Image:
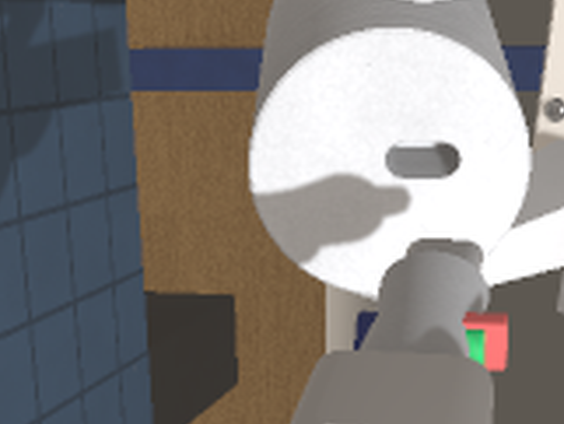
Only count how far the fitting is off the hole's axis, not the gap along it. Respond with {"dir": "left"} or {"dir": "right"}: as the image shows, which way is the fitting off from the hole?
{"dir": "right"}

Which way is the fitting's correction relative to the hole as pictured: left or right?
Left

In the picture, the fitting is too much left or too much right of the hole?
Too much right

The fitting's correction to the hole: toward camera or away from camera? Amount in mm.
Toward camera, 1.0 mm.

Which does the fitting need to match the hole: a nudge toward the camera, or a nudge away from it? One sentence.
It needs a nudge toward the camera.

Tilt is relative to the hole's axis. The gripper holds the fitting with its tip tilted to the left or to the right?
The tip is tilted to the right.

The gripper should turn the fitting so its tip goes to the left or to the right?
So the tip goes to the left.

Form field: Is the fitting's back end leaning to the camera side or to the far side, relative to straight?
The back end leans 6° to the camera side.

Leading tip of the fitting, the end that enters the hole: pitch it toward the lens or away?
Toward the lens

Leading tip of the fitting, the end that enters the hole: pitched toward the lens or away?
Away
